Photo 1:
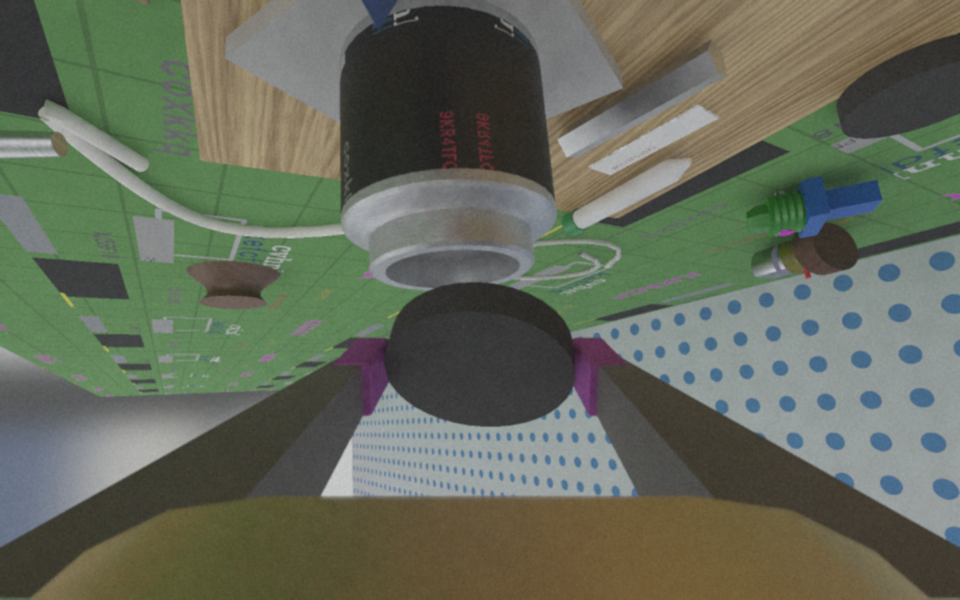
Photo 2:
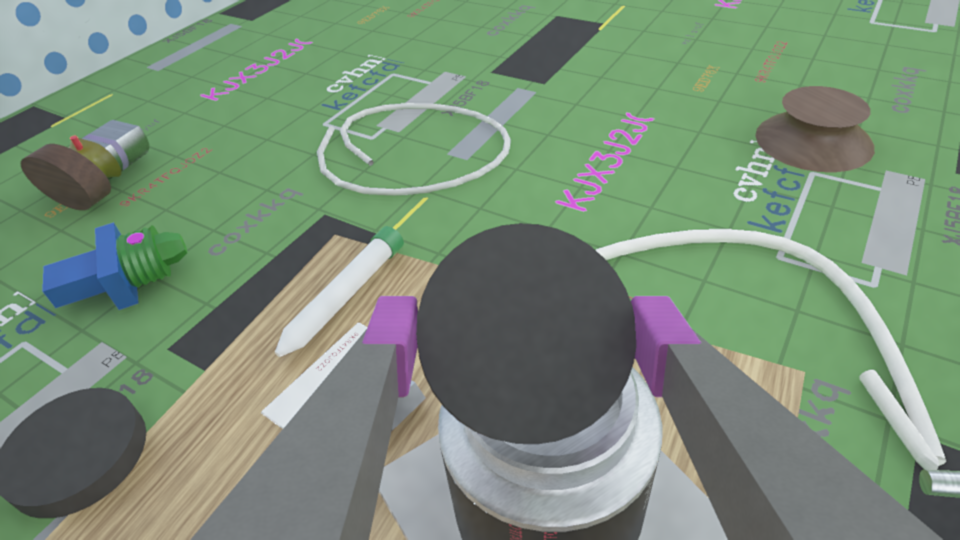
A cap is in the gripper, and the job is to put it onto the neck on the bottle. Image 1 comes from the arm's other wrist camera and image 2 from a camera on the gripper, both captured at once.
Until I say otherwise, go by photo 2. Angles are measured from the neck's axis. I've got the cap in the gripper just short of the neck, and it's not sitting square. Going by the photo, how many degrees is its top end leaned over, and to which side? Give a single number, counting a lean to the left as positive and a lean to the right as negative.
-9.8°
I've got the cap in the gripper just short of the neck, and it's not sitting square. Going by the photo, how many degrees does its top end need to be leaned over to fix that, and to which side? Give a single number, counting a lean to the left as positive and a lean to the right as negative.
9.8°
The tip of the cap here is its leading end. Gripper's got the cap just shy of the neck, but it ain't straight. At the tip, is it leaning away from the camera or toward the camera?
Away
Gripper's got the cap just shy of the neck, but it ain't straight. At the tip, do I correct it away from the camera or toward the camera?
Toward
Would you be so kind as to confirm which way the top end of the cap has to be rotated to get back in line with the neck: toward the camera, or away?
Away
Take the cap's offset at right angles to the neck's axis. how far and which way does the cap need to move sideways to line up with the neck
7 mm right
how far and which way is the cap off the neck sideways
7 mm left
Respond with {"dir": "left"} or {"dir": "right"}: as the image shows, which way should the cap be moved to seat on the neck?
{"dir": "right"}
